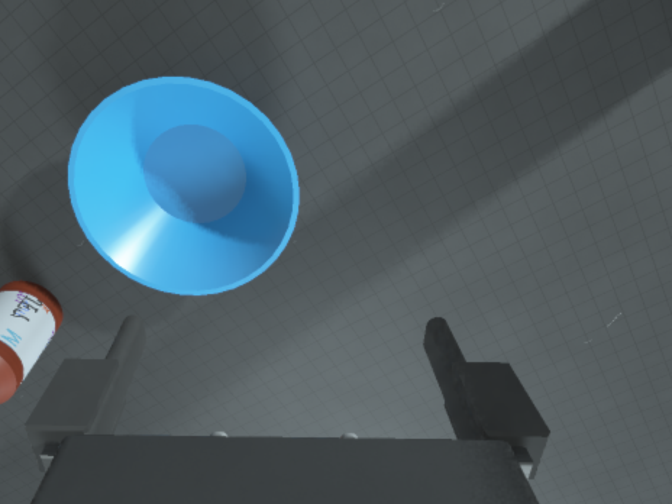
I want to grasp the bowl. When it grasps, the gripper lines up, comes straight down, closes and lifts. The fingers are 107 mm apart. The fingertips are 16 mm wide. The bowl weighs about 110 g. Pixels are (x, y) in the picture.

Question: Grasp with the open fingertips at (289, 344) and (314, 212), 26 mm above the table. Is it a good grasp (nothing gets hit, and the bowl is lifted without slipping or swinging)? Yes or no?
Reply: No
